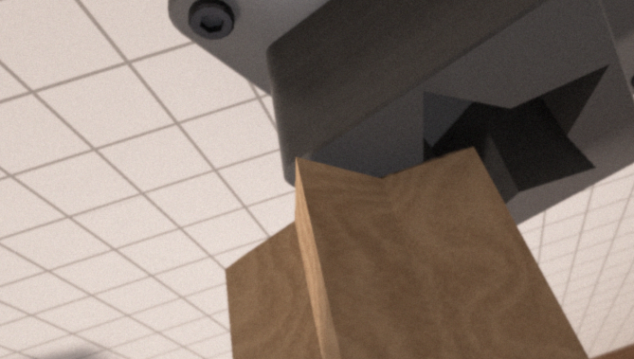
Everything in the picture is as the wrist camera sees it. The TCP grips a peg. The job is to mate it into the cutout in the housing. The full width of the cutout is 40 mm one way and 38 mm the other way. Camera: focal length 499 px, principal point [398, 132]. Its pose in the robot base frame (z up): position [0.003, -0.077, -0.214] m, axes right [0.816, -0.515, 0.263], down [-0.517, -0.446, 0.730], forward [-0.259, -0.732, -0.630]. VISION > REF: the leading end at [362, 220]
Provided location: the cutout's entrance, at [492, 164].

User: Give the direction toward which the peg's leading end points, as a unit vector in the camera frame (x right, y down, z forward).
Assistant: [-0.30, -0.71, 0.64]

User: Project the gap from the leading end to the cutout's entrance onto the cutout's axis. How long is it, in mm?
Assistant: 2.0 mm

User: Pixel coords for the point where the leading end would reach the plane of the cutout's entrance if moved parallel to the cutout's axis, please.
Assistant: [359, 209]

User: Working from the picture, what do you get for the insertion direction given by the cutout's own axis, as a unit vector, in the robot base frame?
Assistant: [0.00, 0.00, -1.00]

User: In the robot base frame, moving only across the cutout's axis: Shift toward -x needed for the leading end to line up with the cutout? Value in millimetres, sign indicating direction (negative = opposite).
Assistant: -19.0

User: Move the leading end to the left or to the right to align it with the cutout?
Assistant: right

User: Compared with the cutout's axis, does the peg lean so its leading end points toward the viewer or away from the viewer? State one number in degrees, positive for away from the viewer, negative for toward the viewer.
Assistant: 1

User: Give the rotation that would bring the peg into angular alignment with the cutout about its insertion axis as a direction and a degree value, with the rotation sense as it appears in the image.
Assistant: anticlockwise 12 deg

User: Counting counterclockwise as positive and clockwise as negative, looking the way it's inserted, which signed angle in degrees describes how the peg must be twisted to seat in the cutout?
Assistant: 12°

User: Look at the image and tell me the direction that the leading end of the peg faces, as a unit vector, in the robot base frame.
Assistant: [-0.04, 0.00, -1.00]

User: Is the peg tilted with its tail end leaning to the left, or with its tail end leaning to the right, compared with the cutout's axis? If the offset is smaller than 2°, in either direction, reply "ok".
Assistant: right

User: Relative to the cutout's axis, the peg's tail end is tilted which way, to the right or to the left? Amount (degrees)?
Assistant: right, 2°

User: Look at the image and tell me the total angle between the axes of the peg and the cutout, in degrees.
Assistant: 3°
